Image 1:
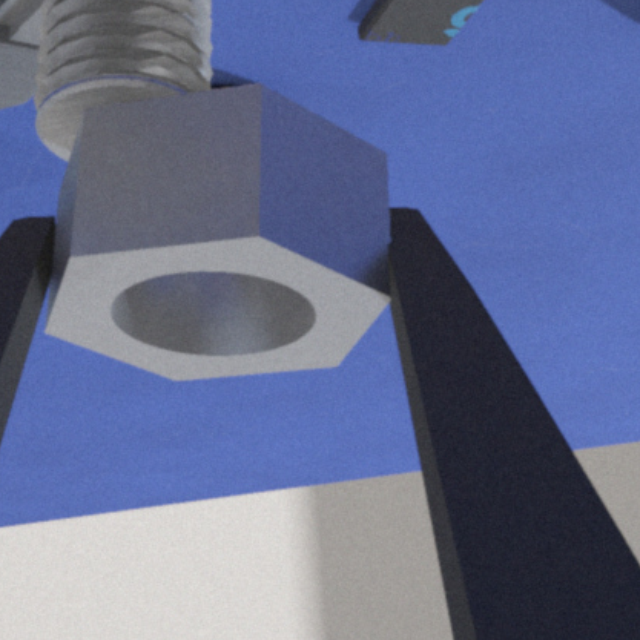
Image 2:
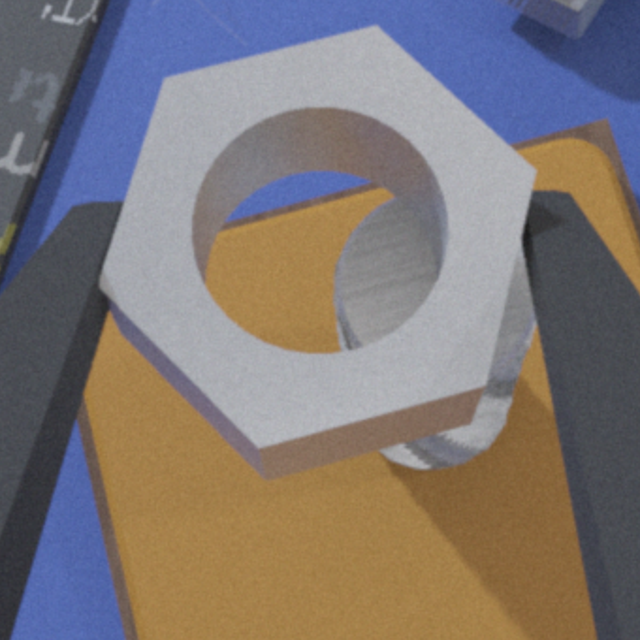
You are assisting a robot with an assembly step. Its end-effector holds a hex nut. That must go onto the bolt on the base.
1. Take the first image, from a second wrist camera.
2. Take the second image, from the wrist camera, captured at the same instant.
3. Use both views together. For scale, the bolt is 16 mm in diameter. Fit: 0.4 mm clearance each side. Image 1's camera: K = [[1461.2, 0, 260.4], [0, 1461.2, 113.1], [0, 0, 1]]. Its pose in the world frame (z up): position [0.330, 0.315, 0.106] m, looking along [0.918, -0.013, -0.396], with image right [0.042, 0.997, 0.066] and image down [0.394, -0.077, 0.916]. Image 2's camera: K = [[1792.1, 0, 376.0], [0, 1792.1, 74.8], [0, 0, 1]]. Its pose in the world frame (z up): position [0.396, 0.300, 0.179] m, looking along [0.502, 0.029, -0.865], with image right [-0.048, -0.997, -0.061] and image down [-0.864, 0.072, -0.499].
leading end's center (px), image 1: x=218, y=171
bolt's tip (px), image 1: x=122, y=132
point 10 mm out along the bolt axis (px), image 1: x=118, y=231
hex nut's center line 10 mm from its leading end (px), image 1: x=214, y=276
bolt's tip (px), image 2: x=438, y=284
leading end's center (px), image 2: x=321, y=281
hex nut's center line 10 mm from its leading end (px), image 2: x=320, y=242
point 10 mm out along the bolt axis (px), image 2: x=440, y=251
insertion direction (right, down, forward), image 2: [0.01, 0.34, 0.94]
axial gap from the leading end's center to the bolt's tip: 5 mm
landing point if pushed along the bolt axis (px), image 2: x=324, y=295
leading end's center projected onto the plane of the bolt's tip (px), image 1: x=218, y=125
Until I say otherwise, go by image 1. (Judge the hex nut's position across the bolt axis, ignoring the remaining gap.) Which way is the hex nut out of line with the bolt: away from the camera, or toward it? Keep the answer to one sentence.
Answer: It is out of line toward the camera.
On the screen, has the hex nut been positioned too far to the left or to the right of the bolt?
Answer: It has been positioned too far to the right.
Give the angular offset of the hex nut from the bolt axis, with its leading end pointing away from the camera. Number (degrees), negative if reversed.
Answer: -1
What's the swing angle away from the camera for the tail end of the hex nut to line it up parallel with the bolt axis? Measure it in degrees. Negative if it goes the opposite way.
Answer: -1
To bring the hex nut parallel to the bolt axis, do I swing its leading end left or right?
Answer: left
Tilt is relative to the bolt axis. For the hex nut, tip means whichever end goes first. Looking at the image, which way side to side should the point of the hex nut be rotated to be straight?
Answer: Left
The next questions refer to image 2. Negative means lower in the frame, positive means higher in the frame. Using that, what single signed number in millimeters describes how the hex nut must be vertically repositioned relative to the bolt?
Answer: +1 mm
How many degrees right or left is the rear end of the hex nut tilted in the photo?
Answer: 2° right.
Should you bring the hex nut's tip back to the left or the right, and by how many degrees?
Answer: The right, 2°
